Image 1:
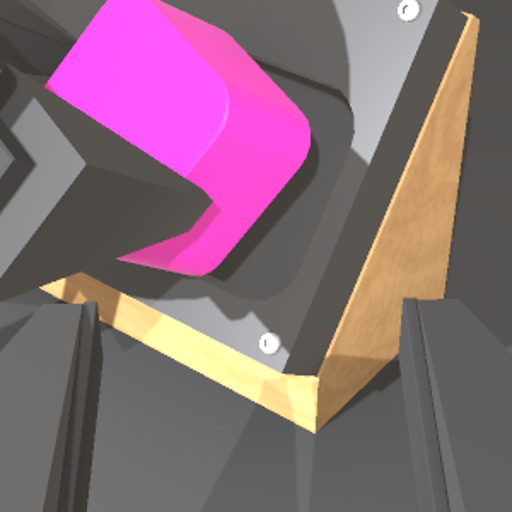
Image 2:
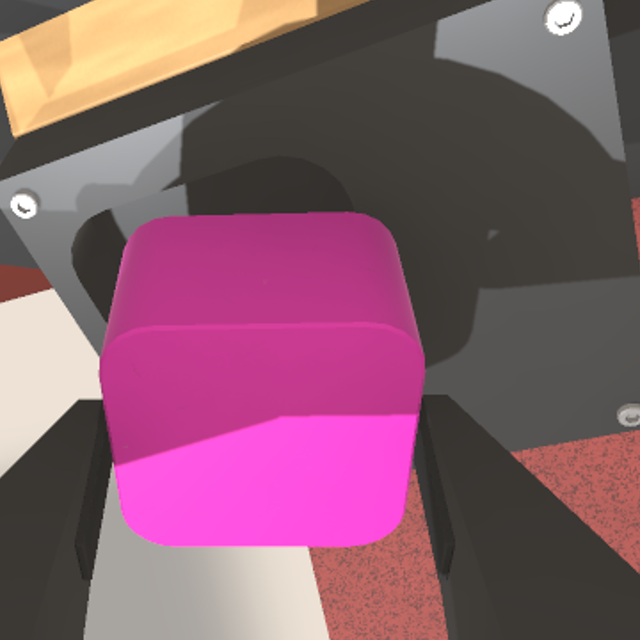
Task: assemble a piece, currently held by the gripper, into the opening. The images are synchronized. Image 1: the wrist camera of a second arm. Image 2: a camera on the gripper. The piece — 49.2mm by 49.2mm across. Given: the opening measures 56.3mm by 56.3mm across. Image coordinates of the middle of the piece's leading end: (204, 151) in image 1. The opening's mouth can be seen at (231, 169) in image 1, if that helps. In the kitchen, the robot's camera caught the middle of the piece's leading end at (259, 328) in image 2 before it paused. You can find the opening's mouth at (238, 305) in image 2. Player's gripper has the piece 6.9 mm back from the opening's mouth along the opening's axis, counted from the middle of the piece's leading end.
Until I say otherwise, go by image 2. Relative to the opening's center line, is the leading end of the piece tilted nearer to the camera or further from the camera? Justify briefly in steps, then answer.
If it were straight, the piece would be seen about 39° from end-on
It's seen about 36° from end-on
Its back end leans 39 - 36 = 3° nearer to the camera, so its leading end points further from the camera
Final answer: Further
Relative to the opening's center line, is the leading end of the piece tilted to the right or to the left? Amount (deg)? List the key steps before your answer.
Leading end at (259, 328)
30 mm back along its center line: (261, 434)
If it were straight, that would be at (241, 440)
The difference has a component of 18.0 px to the right
At about 6.03 px/mm, that's 18.0 / 6.03 = 3.0 mm
Its back end leans asin(3.0 / 30) = 6° that way, so its leading end points to the left
Final answer: Left, 6°
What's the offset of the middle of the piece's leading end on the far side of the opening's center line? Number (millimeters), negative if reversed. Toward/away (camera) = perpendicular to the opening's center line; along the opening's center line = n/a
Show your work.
Image 2: leading end at (259, 328), opening at (238, 305)
Image 1: leading end at (204, 151), opening at (231, 169)
Let g be the gap along the axis, d the offset away from image 2's camera, and s the offset to the right in image 2
s ≈ 5.0 mm
In image 2 it looks 3.4 mm out along the axis: 0.62 g + 0.79 d - 0.02 s = 3.4
In image 1 it looks 7.6 mm out along the axis: 0.51 g - 0.48 d + 0.72 s = 7.6
Solving: g = 6.9 mm, d = -1.0 mm
Final answer: -1.0
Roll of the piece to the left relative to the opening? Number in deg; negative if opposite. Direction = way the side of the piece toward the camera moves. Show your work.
Across its leading end, its midline runs from (135, 330) to (386, 325)
Matched to the opening, that would run from (147, 365) to (381, 287)
So it's rolled about 21° to the right
Final answer: -21
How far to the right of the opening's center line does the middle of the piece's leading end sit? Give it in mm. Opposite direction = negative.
5.0
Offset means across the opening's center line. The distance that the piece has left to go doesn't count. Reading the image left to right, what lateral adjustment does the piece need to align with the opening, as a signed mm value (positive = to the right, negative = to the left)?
-5.0 mm
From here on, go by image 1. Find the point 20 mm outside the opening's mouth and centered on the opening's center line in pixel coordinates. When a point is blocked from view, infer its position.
(190, 155)
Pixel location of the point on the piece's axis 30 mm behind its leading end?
(126, 124)
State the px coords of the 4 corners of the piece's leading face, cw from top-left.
(210, 17), (323, 137), (197, 289), (99, 164)
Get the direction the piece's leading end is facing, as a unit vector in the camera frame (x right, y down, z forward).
[0.61, 0.12, 0.78]
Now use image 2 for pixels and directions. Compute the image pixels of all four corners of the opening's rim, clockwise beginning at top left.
(46, 229), (327, 136), (416, 376), (173, 428)
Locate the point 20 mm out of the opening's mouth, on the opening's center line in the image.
(224, 372)
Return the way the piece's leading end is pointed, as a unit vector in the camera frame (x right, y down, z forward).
[0.03, -0.64, 0.77]
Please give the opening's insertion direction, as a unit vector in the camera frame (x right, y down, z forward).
[0.14, -0.68, 0.72]
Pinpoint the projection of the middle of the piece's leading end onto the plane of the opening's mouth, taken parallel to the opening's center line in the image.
(263, 305)
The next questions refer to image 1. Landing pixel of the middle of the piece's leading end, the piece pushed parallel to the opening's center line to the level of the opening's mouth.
(218, 156)
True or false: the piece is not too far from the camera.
False
